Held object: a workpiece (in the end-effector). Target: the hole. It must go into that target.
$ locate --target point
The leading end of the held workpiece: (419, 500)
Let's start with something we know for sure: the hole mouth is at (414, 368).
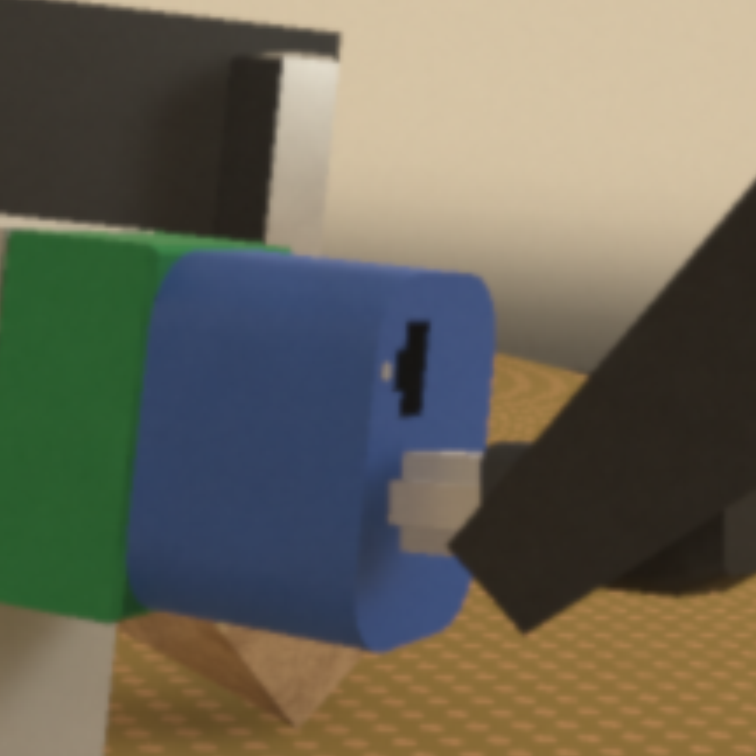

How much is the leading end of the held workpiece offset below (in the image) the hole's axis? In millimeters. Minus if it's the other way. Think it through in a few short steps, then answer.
Tip at (419, 500), hole at (414, 368)
Gap along the axis ≈ 1.9 mm
Pushed straight in, it lands at (405, 498)
Its miss has a component of 129.5 px toward the bottom of the picture
Scale that way ≈ 8.4 px/mm
Offset = 129.5 / 8.4 = 15.4 mm
Answer: 15.4
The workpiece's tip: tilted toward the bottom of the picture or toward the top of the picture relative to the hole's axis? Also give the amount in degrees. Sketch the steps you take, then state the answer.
Tip at (419, 500)
30 mm back along its center line: (617, 516)
If it were straight, that would be at (652, 536)
The difference has a component of 17.4 px toward the top of the picture
At about 9.04 px/mm, that's 17.4 / 9.04 = 1.9 mm
Its tail end leans asin(1.9 / 30) = 4° that way, so its tip points toward the bottom of the picture
Answer: Down, 4°
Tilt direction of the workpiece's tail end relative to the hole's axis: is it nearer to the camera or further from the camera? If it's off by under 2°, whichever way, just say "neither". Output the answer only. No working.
Nearer
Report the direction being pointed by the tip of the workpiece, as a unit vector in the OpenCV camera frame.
[-0.76, 0.10, 0.64]
